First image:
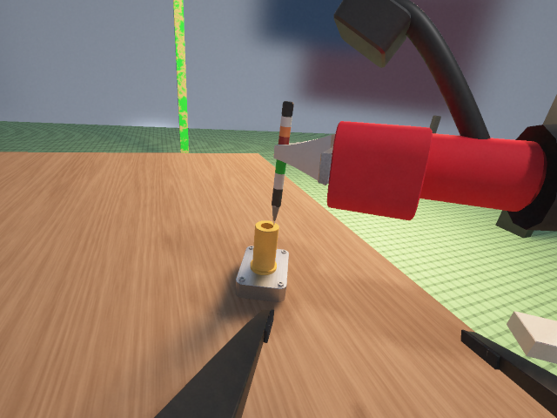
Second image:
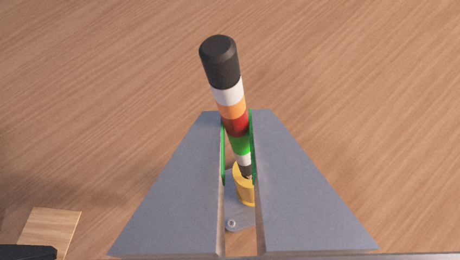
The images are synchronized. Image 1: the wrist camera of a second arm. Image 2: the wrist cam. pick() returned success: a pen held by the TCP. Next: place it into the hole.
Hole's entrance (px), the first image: (267, 225)
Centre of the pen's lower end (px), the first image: (273, 225)
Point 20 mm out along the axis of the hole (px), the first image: (268, 205)
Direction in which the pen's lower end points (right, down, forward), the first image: [-0.12, 0.90, 0.43]
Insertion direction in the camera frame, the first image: [-0.10, 0.91, 0.41]
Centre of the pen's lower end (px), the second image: (250, 179)
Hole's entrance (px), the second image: (249, 170)
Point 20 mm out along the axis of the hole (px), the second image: (247, 157)
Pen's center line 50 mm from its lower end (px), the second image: (241, 144)
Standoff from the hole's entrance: 2.2 mm
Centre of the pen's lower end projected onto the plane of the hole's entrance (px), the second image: (250, 180)
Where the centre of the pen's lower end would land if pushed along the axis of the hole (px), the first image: (273, 227)
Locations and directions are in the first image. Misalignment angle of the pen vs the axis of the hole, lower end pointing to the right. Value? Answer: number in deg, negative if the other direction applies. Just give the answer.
-1.0
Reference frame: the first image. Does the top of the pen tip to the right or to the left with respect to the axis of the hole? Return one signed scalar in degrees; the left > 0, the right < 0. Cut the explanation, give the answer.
-1.0
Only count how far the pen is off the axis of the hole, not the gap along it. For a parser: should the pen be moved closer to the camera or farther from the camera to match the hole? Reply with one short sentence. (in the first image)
It should be moved farther from the camera.
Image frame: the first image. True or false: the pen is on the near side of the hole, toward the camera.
True
